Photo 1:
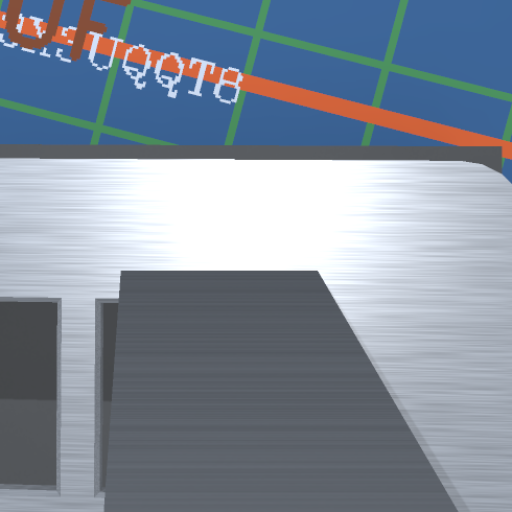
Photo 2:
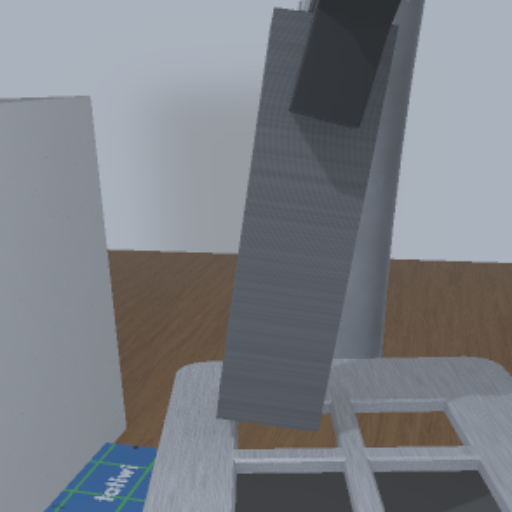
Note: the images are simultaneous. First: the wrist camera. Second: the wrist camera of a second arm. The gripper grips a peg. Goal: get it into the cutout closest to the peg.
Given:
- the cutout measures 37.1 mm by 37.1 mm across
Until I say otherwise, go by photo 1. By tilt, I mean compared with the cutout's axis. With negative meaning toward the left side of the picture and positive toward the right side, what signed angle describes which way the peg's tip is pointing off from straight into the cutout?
-5°

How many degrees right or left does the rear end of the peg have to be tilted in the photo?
5° left.

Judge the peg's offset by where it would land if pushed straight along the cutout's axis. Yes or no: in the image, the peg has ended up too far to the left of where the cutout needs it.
No

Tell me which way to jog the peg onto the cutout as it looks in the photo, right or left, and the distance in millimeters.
Left, 4.7 millimeters

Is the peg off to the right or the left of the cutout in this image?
The right

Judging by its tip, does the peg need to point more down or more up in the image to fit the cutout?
down

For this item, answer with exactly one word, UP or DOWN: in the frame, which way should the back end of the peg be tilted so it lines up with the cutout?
UP

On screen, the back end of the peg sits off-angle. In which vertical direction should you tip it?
Up

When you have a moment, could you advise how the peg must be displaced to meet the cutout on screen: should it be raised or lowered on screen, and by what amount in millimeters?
Lowered, 7.6 mm
